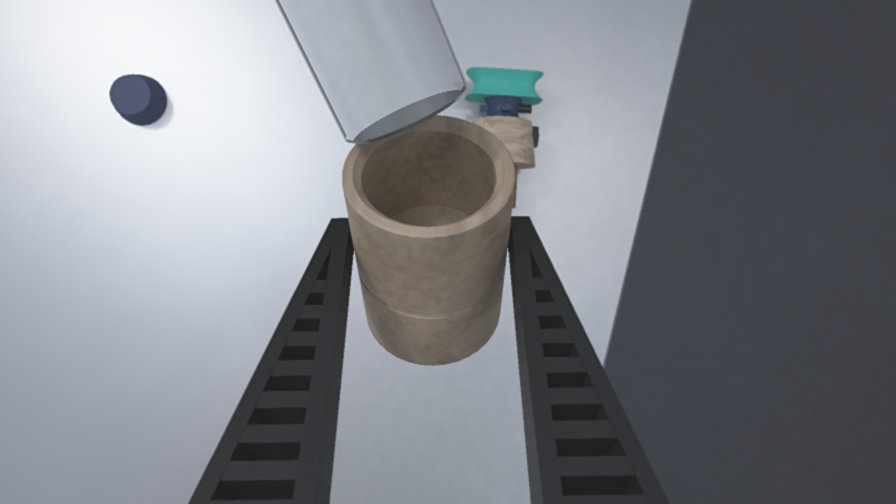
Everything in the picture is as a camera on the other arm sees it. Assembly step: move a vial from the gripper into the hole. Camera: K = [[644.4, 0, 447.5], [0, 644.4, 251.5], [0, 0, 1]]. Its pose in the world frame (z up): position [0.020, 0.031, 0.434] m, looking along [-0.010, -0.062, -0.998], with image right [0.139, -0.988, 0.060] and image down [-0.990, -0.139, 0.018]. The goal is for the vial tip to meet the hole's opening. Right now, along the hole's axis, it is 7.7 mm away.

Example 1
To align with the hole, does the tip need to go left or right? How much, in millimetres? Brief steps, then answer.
Tip at (407, 116), hole at (428, 169)
Gap along the axis ≈ 7.7 mm
Pushed straight in, it lands at (409, 144)
Its miss has a component of 18.1 px left
Scale that way ≈ 4.71 px/mm
Offset = 18.1 / 4.71 = 3.8 mm
Final answer: 3.8 mm right
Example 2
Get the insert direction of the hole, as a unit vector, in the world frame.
[-0.63, -0.14, -0.77]
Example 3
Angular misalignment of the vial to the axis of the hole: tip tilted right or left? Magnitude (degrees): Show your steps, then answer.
Tip at (407, 116)
20 mm back along its center line: (365, 22)
If it were straight, that would be at (402, 29)
The difference has a component of 38.7 px left
At about 5.3 px/mm, that's 38.7 / 5.3 = 7.3 mm
Its rear end leans asin(7.3 / 20) = 21° that way, so its tip points right
Final answer: 21° right
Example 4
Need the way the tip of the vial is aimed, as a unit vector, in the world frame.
[-0.78, -0.53, -0.34]
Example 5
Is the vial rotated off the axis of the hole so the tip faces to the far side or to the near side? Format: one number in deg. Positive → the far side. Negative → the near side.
-28
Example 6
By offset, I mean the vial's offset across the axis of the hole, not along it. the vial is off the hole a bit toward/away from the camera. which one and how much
away, 8.1 mm
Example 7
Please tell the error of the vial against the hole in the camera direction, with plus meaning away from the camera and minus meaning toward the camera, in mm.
+8.1 mm
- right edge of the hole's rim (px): (496, 166)
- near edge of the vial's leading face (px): (396, 134)
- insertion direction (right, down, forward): [0.00, 0.63, 0.78]
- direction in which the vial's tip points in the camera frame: [0.39, 0.84, 0.38]
